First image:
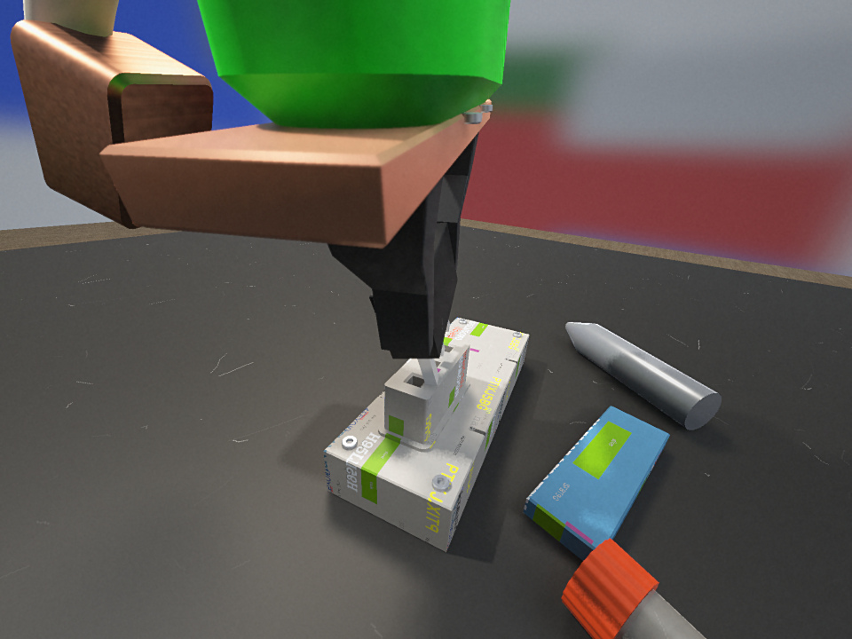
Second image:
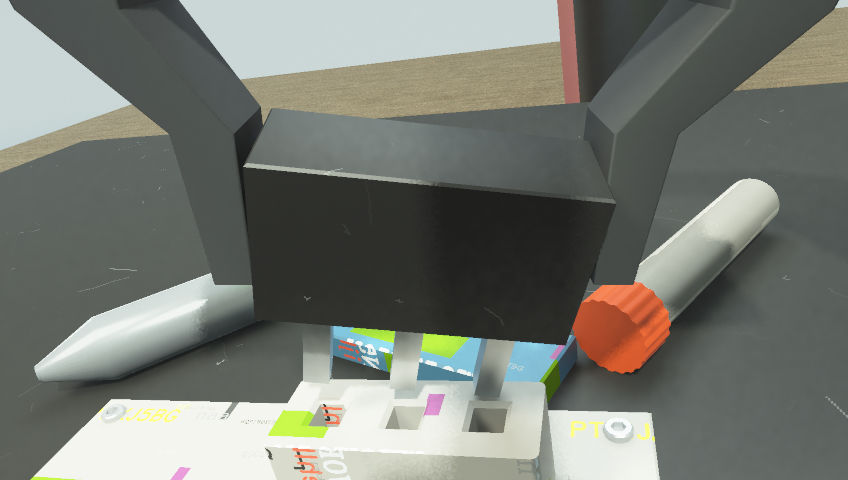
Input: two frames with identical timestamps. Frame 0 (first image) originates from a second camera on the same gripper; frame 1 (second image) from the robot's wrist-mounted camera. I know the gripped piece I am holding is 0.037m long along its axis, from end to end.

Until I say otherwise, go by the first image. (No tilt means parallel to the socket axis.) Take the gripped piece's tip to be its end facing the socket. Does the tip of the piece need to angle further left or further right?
Further left
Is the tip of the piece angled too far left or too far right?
Too far right
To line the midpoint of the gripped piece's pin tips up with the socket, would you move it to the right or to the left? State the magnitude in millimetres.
left, 2.0 mm
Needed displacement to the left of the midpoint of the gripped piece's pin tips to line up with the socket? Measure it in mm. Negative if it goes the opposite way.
+2.0
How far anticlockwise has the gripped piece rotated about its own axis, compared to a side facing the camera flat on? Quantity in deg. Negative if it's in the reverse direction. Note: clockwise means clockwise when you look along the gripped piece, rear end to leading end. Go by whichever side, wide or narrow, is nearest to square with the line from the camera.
-20.1
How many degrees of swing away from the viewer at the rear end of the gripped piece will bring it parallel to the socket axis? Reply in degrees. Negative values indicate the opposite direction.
+14.6
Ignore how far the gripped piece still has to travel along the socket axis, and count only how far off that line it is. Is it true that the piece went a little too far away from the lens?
No
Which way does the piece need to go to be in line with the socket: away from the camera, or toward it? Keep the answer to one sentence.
It needs to go away from the camera.
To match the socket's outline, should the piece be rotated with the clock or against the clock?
with
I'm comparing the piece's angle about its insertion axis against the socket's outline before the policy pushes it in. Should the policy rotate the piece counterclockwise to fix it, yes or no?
No.
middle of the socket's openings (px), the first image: (432, 362)
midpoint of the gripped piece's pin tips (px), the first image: (438, 352)
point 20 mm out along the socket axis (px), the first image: (436, 308)
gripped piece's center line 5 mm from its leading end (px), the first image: (436, 341)
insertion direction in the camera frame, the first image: [-0.06, 0.91, 0.42]
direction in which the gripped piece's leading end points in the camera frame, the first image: [0.21, 0.77, 0.60]
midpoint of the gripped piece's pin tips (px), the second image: (402, 379)
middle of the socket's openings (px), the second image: (404, 413)
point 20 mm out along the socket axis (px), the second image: (375, 293)
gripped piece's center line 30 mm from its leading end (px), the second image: (425, 205)
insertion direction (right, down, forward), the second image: [0.17, 0.89, 0.41]
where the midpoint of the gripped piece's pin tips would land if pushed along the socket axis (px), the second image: (408, 403)
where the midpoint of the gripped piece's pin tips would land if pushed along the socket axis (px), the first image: (437, 363)
